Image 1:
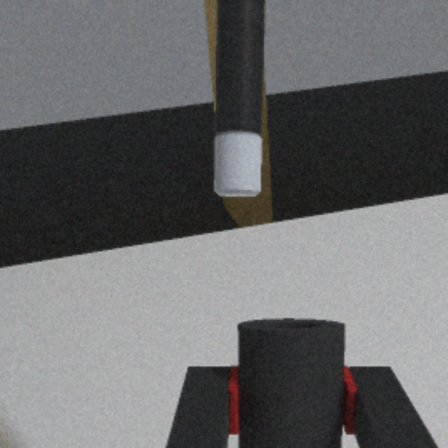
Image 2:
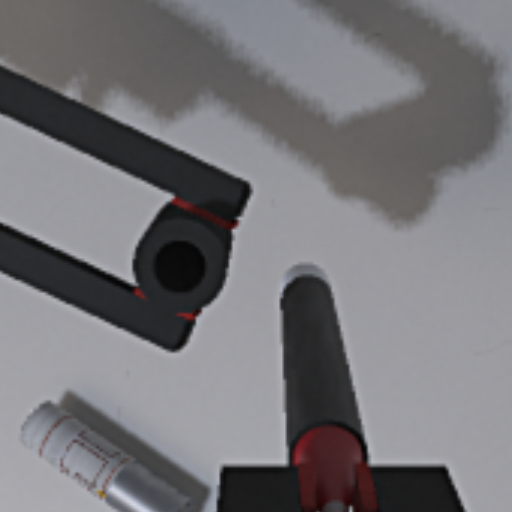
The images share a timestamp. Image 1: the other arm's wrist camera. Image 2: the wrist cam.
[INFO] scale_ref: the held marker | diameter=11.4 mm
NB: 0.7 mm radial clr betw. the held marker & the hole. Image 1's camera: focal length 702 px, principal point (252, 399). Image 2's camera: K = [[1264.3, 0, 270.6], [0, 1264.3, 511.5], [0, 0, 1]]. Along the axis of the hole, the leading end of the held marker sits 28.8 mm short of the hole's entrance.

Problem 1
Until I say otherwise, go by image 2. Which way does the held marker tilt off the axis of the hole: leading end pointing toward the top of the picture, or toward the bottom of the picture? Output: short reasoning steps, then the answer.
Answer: Leading end at (305, 287)
50 mm back along its center line: (312, 342)
If it were straight, that would be at (312, 335)
The difference has a component of 7.0 px toward the bottom of the picture
At about 5.21 px/mm, that's 7.0 / 5.21 = 1.3 mm
Its rear end leans asin(1.3 / 50) = 1° that way, so its leading end points toward the top of the picture
Answer: up
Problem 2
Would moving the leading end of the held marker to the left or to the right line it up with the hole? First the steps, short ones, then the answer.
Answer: Leading end at (305, 287), hole at (180, 266)
Gap along the axis ≈ 28.8 mm
Pushed straight in, it lands at (301, 266)
Its miss has a component of 121.7 px to the right
Scale that way ≈ 4.04 px/mm
Offset = 121.7 / 4.04 = 30.1 mm
Answer: left
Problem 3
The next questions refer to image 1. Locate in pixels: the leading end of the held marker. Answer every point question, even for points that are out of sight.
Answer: (237, 195)
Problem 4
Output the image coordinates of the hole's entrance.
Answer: (291, 324)
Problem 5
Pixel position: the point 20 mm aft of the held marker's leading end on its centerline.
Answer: (238, 109)
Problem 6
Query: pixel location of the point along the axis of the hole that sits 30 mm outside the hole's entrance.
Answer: (293, 181)
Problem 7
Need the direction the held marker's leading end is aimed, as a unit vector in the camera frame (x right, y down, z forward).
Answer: [-0.02, 0.98, 0.21]
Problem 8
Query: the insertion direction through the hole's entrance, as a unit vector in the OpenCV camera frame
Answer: [0.00, 0.97, 0.22]
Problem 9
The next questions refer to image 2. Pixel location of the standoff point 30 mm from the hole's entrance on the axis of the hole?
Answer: (171, 288)
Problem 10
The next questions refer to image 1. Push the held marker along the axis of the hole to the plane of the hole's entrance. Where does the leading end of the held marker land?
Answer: (237, 311)
